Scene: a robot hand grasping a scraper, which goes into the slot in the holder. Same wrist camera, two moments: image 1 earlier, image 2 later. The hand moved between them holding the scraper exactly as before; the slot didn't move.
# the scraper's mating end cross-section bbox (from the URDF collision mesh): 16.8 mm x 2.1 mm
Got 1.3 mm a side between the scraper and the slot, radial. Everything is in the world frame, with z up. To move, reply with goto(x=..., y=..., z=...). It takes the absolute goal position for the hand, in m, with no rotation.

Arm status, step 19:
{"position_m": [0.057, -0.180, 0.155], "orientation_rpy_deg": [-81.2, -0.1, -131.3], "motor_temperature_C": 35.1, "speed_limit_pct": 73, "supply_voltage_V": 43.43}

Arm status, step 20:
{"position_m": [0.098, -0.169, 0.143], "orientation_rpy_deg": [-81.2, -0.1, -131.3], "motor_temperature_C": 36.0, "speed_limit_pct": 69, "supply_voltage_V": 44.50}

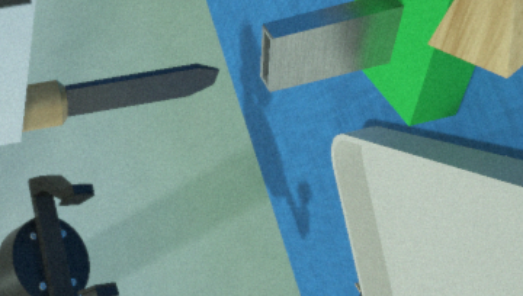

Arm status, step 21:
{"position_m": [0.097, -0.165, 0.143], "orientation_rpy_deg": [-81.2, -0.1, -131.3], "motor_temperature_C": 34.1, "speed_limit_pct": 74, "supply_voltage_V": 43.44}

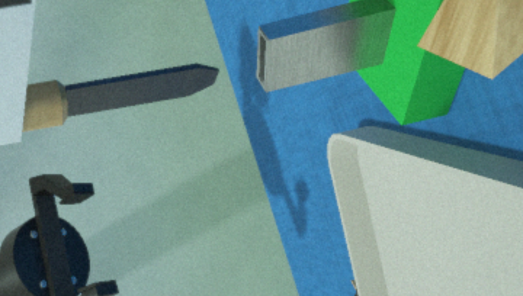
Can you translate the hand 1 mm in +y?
goto(x=0.097, y=-0.164, z=0.143)

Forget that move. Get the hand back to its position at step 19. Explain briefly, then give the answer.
Now at [0.097, -0.165, 0.143]
Move by [-0.040, -0.015, 0.012]
x: 0.097 - 0.040 = 0.057
y: -0.165 - 0.015 = -0.180
z: 0.143 + 0.012 = 0.155
Final answer: goto(x=0.057, y=-0.180, z=0.155)
